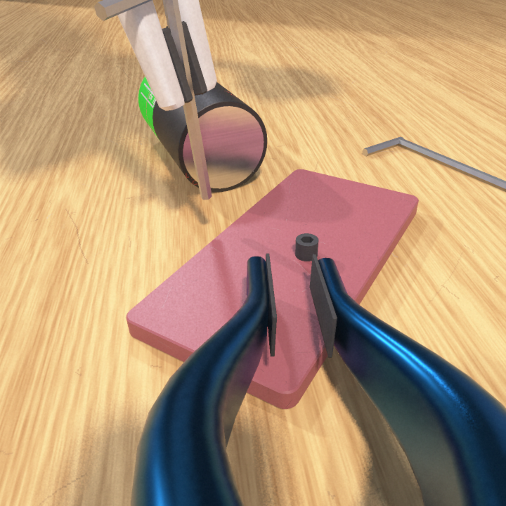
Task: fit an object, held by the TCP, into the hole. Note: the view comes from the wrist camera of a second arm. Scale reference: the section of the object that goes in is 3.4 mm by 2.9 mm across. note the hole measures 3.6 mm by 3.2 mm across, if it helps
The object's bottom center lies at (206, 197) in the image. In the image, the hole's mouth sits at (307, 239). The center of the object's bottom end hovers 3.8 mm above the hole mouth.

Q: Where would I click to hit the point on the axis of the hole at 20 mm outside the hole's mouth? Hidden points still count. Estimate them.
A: (310, 172)

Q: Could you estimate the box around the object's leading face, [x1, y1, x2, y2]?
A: [201, 194, 211, 200]

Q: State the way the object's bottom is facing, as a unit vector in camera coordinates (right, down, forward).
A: [0.08, 0.74, 0.67]

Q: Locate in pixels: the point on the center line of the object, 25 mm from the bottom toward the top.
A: (192, 119)

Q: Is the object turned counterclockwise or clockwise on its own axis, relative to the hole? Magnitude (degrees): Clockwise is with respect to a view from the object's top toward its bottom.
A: Can't tell exactly from this view: somewhere between 28° clockwise and 5° counterclockwise. A closer look or another angle would help.

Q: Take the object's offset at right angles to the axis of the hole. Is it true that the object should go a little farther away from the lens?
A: No

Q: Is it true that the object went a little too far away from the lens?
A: Yes

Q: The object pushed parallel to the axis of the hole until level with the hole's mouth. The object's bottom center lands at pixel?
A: (207, 208)

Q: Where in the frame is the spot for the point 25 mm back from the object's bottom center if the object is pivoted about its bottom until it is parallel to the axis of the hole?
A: (199, 114)

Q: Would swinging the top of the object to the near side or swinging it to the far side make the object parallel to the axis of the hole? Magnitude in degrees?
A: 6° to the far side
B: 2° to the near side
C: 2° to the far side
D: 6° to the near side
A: A
